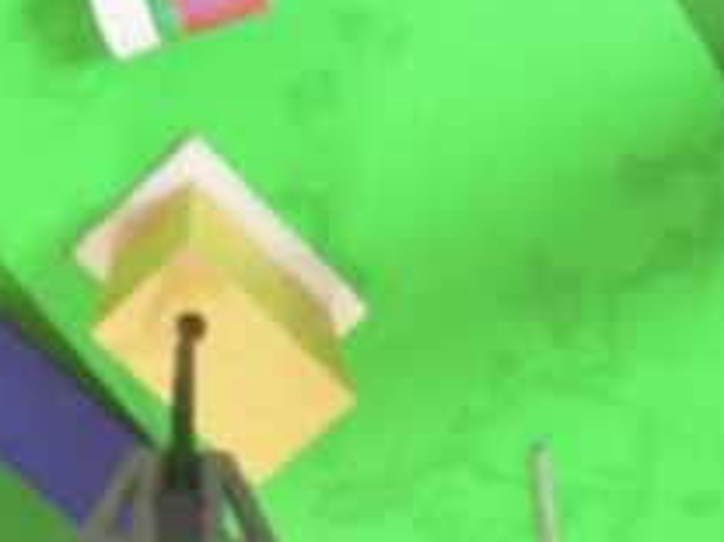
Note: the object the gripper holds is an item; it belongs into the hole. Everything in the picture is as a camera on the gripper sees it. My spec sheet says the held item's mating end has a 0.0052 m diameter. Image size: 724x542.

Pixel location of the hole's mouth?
[189, 327]

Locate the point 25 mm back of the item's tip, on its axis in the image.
[184, 386]

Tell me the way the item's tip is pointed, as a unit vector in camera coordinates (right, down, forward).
[0.01, -0.26, 0.96]

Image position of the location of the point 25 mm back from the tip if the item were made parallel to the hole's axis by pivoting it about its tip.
[183, 385]

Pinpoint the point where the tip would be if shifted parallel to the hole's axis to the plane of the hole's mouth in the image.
[185, 327]

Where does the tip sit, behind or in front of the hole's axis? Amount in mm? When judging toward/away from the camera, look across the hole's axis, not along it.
Behind, 0.1 mm

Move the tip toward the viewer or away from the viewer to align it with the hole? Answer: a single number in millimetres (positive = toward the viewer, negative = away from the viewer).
+0.1

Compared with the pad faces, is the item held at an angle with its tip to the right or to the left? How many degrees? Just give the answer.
0°

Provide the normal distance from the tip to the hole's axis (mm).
0.9 mm
